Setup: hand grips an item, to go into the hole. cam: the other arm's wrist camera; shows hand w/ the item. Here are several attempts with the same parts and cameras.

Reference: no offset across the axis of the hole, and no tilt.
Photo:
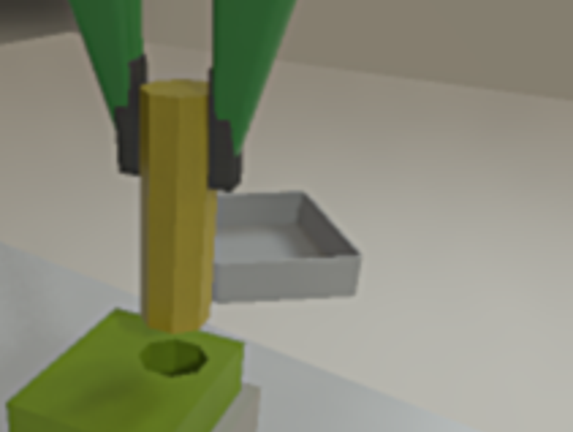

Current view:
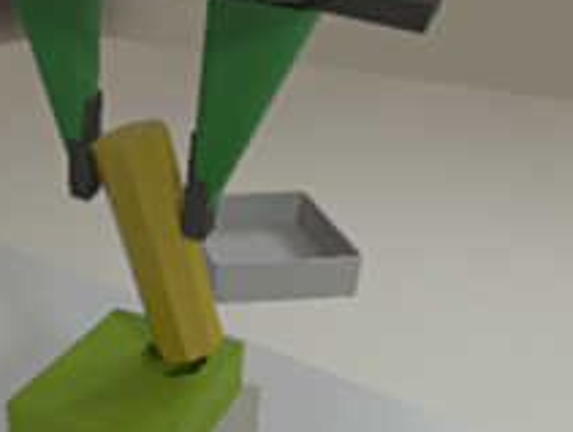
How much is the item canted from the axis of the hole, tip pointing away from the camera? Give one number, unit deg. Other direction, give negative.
2
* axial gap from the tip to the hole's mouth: 5.9 mm

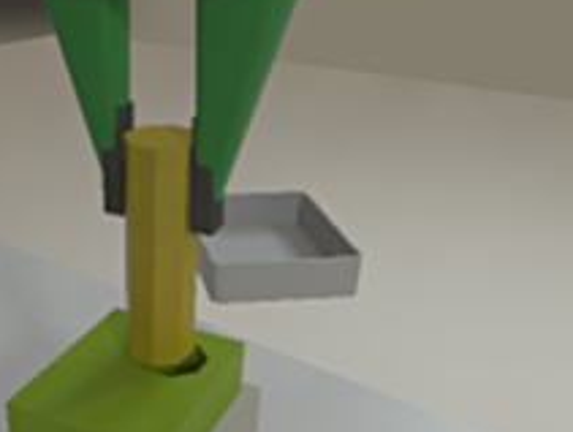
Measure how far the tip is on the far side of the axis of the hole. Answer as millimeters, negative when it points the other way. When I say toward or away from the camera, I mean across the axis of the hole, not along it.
2.3
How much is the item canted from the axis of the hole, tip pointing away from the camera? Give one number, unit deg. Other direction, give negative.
2
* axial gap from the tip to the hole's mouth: 2.5 mm

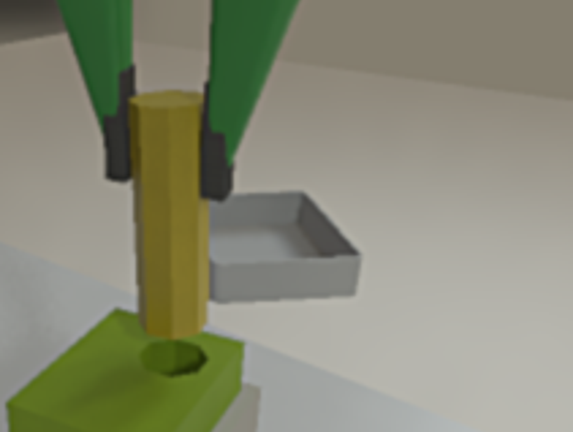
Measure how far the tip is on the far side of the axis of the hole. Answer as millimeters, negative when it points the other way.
2.0
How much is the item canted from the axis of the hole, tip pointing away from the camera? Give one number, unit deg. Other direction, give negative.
-1
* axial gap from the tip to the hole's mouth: 11.9 mm

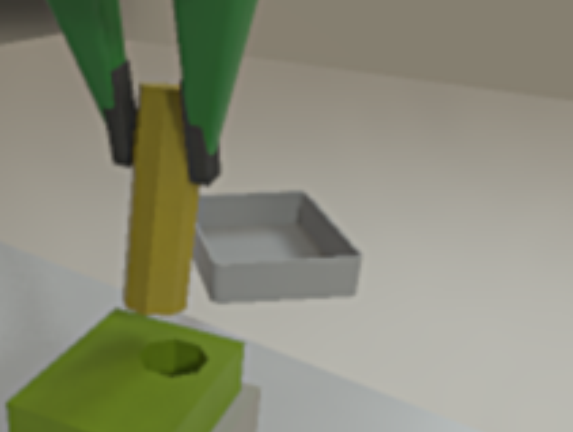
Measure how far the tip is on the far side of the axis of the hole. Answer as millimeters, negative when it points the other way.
14.5
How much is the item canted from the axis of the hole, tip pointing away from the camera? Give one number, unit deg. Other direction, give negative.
-9
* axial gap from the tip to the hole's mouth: 11.2 mm

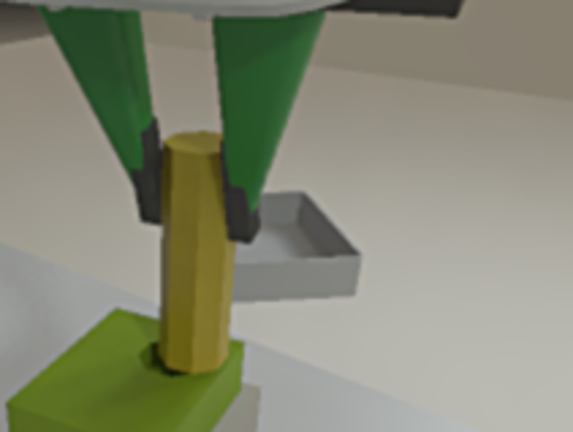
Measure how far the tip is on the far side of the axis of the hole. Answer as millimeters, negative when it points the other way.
0.8
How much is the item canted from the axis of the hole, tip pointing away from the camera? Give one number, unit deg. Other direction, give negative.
0
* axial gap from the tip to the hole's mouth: 0.8 mm

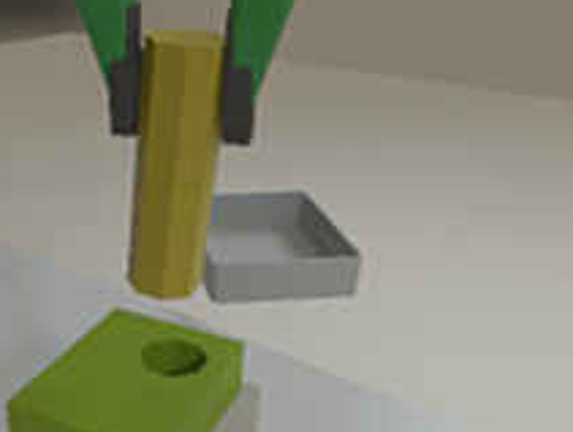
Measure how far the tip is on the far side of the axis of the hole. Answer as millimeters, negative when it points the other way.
-4.7
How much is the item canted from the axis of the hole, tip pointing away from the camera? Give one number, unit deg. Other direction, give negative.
2
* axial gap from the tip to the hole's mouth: 29.4 mm

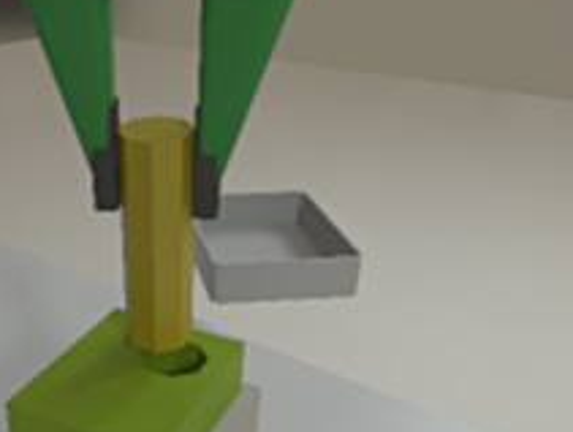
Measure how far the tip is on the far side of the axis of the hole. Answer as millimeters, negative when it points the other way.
9.2
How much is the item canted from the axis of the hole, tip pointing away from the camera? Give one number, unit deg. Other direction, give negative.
4
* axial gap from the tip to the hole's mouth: 3.5 mm
